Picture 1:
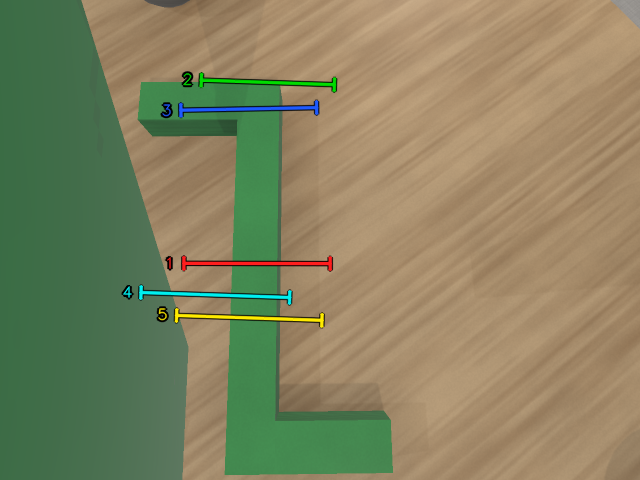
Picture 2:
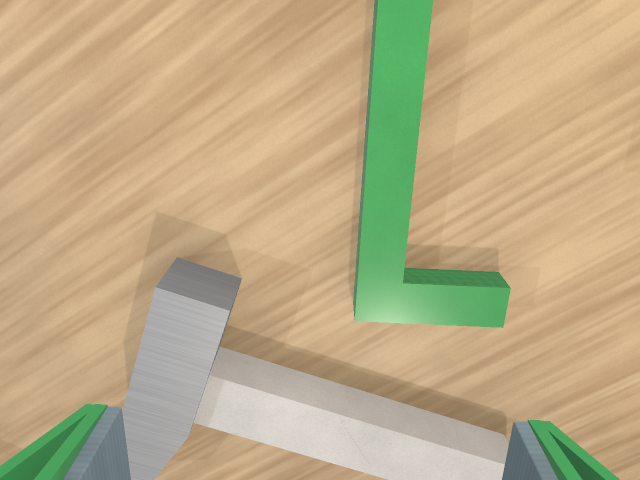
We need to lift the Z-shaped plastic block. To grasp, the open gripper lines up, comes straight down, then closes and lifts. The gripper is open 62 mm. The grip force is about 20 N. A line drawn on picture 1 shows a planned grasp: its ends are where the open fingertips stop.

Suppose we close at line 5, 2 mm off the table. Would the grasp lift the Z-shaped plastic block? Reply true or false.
true
